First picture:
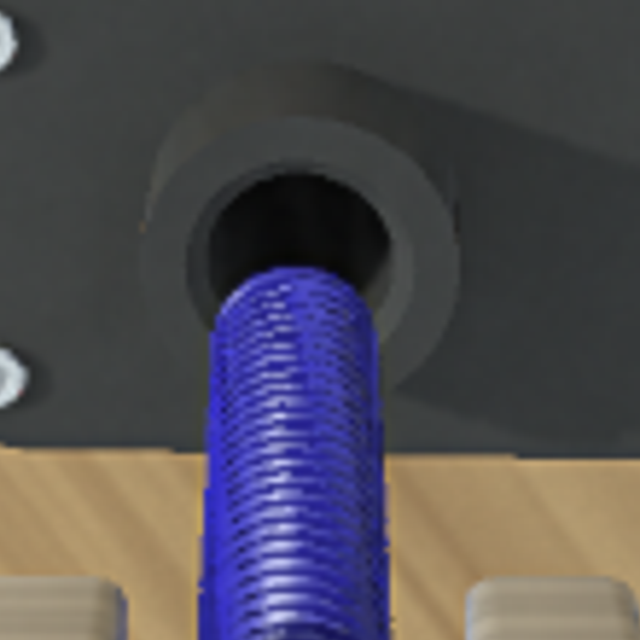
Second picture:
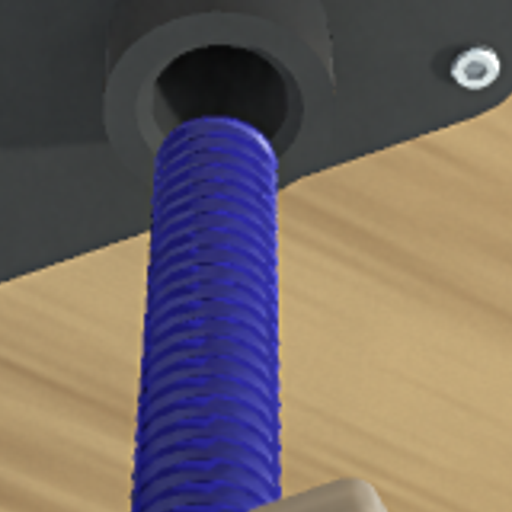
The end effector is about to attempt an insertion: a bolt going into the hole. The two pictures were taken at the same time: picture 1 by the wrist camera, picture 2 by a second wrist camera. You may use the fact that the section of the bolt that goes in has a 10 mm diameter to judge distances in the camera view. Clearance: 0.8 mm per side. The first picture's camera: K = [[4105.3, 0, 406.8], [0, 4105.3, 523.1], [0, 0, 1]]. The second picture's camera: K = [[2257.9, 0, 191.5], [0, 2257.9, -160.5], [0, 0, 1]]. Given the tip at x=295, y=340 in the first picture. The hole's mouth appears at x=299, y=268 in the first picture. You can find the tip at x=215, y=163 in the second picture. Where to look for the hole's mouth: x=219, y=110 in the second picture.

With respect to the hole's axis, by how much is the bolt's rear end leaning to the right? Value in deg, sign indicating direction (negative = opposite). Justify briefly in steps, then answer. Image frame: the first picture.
Tip at x=295, y=340
30 mm back along its center line: x=294, y=567
If it were straight, that would be at x=281, y=560
The difference has a component of 13.9 px to the right
At about 19.1 px/mm, that's 13.9 / 19.1 = 0.7 mm
Its rear end leans asin(0.7 / 30) = 1° that way, so its tip points to the left
=> +1
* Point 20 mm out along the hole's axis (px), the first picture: x=291, y=399
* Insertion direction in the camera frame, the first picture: [0.00, -0.43, 0.91]
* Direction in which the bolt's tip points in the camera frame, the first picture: [-0.02, -0.44, 0.90]
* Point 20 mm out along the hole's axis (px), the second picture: x=222, y=262
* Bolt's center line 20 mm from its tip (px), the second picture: x=211, y=328
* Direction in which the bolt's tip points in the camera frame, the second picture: [0.03, -0.47, 0.88]
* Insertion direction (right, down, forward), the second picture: [0.00, -0.47, 0.88]
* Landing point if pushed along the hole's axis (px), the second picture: x=214, y=100
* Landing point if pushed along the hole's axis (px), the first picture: x=299, y=284
